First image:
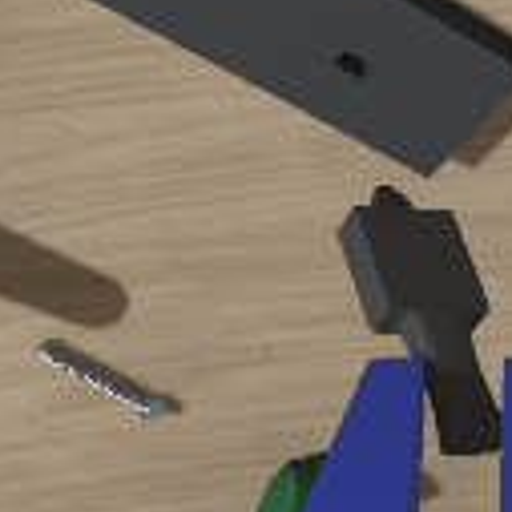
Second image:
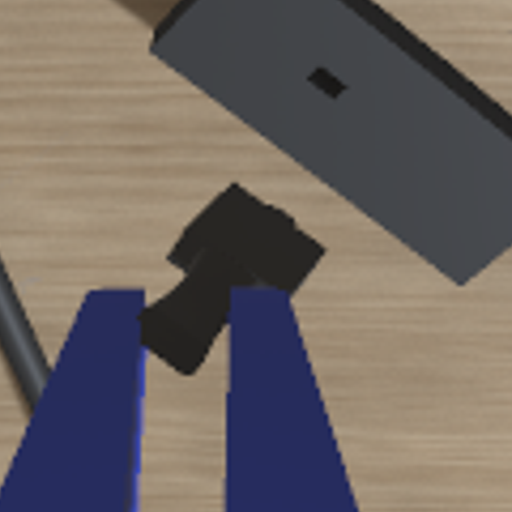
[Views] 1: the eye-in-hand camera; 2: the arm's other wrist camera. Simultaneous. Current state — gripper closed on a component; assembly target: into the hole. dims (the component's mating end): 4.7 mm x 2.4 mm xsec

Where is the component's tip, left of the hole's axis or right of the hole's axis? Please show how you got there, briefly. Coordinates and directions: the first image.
Leading end at (382, 187), hole at (354, 65)
Gap along the axis ≈ 29.4 mm
Pushed straight in, it lands at (378, 51)
Its miss has a component of 24.7 px right
Scale that way ≈ 7.11 px/mm
Offset = 24.7 / 7.11 = 3.5 mm
So: right
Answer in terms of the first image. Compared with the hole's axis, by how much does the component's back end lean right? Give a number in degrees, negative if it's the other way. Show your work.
Leading end at (382, 187)
30 mm back along its center line: (456, 386)
If it were straight, that would be at (388, 362)
The difference has a component of 68.1 px right
At about 8.71 px/mm, that's 68.1 / 8.71 = 7.8 mm
Its back end leans asin(7.8 / 30) = 15° that way, so its leading end points left
So: 15
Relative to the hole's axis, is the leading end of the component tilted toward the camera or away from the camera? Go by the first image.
toward
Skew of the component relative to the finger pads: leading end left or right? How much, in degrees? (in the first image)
19° left
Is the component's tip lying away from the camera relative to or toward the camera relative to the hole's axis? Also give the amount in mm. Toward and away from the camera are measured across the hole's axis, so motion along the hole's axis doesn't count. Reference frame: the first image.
2.3 mm toward
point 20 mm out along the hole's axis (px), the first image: (355, 155)
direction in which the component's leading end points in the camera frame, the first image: [-0.33, -0.85, 0.42]
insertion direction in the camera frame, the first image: [-0.09, -0.76, 0.64]
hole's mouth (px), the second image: (326, 82)
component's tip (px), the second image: (284, 215)
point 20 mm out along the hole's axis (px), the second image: (317, 161)
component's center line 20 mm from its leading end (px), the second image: (228, 276)
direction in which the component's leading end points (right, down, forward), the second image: [0.33, -0.43, 0.84]
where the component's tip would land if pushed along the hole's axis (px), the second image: (300, 94)
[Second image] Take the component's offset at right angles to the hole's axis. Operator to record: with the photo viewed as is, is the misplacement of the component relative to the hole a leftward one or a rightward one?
Leftward
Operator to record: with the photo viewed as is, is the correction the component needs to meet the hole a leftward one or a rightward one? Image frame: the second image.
Rightward
